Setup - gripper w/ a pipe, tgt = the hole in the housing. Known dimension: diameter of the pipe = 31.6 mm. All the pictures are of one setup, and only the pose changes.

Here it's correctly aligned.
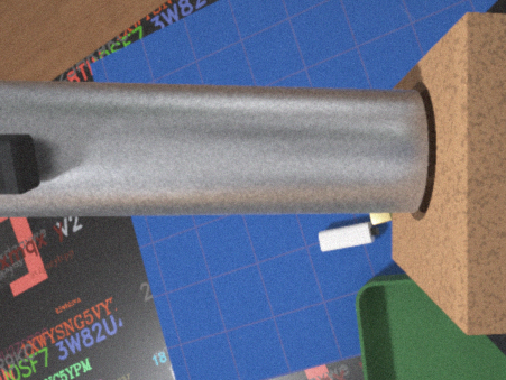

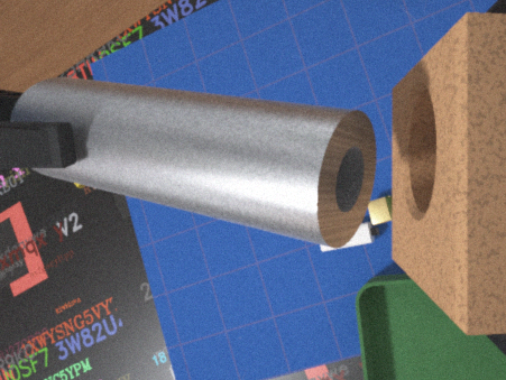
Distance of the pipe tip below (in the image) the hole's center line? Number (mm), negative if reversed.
6.8

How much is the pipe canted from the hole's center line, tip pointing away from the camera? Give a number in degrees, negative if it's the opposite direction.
-29

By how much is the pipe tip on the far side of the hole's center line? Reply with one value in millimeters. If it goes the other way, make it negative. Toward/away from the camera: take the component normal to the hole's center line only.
-11.4

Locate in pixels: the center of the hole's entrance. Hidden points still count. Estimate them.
[416, 151]

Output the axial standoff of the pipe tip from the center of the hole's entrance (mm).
18.1

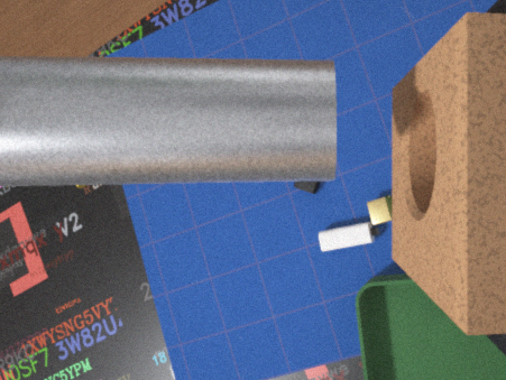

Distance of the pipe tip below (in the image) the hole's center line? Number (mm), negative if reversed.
-7.8

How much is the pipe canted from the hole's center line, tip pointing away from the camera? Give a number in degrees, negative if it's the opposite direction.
-1

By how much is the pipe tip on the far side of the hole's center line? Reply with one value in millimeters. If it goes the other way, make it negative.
6.1

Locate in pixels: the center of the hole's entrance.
[416, 151]

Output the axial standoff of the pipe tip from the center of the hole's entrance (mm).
21.1

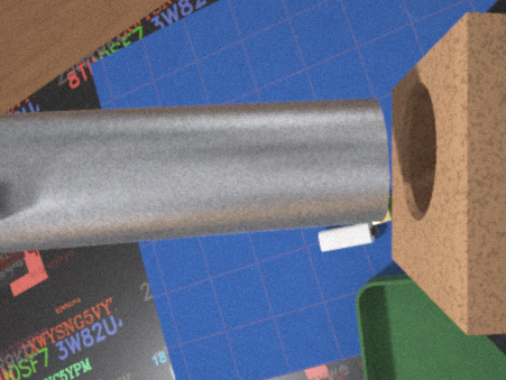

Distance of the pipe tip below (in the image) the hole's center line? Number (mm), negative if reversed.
2.1

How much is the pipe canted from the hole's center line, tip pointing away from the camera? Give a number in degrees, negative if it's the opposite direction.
1

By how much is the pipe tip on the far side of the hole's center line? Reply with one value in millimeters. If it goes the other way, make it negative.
-0.2

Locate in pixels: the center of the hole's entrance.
[416, 151]

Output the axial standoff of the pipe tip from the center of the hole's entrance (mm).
10.4

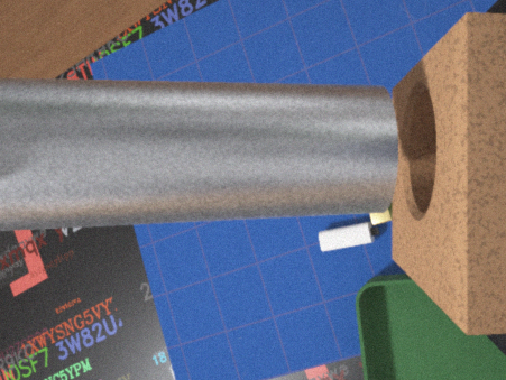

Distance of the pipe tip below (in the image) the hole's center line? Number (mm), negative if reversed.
-0.5

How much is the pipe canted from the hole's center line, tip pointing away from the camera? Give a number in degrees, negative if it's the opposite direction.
6

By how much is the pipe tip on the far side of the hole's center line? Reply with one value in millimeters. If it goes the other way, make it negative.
-2.7

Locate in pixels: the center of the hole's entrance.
[416, 151]

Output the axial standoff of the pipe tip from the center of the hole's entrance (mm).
10.2

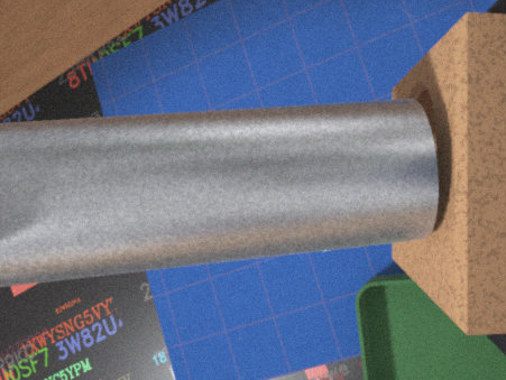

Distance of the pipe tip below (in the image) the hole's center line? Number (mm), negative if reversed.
4.2

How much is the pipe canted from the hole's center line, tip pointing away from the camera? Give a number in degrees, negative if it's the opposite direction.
2

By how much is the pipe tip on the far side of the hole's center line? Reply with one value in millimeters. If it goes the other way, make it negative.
-13.7

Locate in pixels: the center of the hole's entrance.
[416, 151]

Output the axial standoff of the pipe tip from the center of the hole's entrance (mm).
3.9

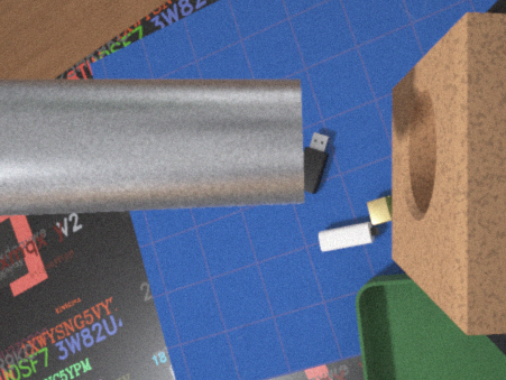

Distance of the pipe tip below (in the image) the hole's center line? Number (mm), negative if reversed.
-2.3

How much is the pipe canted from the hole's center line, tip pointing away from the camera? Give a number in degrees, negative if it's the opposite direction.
1

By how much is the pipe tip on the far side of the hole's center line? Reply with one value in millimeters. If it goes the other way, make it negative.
2.4

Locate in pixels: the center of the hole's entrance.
[416, 151]

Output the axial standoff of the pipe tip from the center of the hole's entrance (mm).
29.2
